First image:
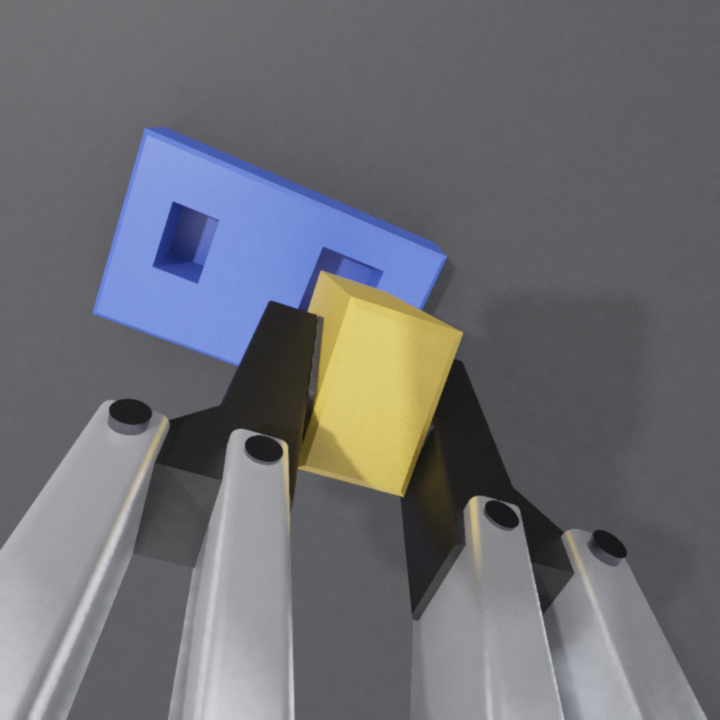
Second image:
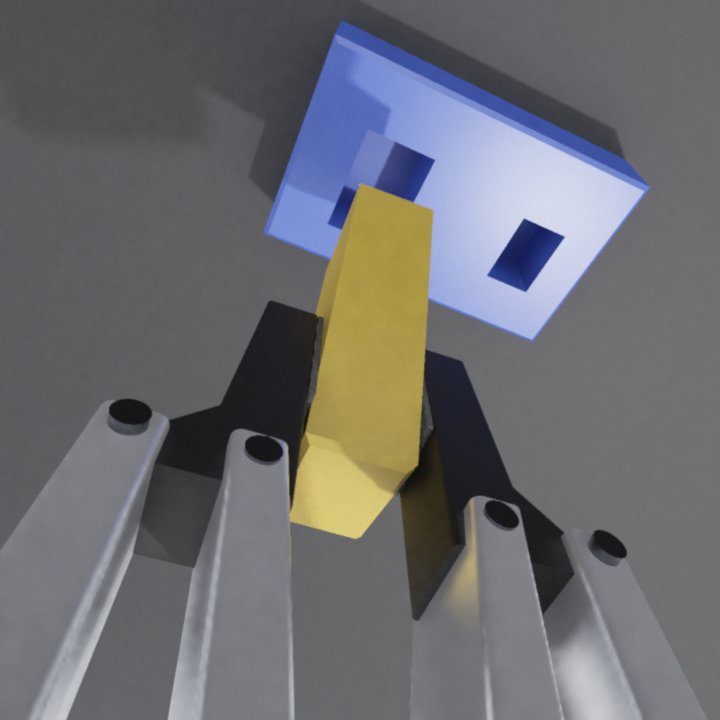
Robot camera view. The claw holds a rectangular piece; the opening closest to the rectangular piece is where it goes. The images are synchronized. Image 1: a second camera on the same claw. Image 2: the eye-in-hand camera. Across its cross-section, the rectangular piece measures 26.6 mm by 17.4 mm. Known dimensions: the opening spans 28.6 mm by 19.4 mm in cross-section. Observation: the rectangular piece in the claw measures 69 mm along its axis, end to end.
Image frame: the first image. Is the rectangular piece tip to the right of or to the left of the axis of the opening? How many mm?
left, 0.1 mm
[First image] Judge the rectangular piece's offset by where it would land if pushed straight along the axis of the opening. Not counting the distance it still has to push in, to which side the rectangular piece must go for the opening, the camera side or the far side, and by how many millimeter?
To the far side, 0.6 mm.
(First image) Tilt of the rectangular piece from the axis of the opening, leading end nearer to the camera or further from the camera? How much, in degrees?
further, 10°
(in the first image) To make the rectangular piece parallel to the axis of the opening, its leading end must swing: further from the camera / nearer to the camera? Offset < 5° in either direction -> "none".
nearer
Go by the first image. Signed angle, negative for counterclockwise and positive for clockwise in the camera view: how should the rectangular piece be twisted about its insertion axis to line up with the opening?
4°
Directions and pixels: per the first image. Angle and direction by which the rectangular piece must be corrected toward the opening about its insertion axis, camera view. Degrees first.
4° clockwise
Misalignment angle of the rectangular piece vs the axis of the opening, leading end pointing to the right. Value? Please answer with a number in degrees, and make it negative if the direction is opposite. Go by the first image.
-5
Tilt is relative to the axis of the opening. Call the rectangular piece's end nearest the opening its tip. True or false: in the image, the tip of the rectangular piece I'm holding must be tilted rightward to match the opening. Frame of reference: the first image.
True
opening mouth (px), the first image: (335, 302)
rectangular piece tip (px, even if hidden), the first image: (336, 330)
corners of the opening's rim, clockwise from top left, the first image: (323, 246), (384, 271), (346, 355), (287, 332)
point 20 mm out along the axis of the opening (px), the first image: (336, 323)
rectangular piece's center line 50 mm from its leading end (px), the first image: (362, 373)
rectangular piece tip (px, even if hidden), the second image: (377, 239)
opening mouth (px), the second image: (379, 193)
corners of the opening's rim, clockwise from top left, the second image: (368, 129), (435, 160), (389, 249), (327, 223)
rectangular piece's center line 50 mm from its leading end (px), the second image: (350, 403)
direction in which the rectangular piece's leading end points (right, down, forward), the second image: [0.12, -0.73, 0.67]
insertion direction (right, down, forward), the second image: [0.05, -0.60, 0.80]
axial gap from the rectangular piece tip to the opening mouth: 26.9 mm
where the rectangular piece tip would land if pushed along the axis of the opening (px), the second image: (379, 195)
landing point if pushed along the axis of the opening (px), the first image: (334, 300)
